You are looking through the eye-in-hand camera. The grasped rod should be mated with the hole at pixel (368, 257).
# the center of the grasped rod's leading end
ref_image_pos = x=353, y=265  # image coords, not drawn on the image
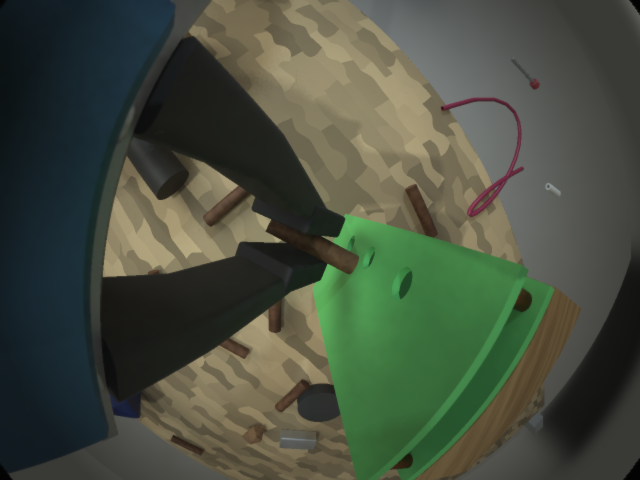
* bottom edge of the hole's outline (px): x=364, y=269
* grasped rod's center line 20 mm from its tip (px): x=318, y=246
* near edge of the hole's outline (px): x=373, y=259
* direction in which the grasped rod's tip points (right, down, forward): [0.87, 0.46, 0.15]
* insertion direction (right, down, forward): [0.92, 0.37, 0.14]
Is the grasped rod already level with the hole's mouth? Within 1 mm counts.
yes
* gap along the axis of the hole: 1 mm
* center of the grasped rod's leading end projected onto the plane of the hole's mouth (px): x=354, y=265
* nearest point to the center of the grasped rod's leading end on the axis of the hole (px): x=367, y=257
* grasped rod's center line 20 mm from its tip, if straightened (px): x=316, y=250
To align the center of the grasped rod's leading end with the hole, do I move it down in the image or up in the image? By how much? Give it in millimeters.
6 mm up
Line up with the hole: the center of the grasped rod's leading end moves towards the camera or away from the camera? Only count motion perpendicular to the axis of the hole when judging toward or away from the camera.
towards
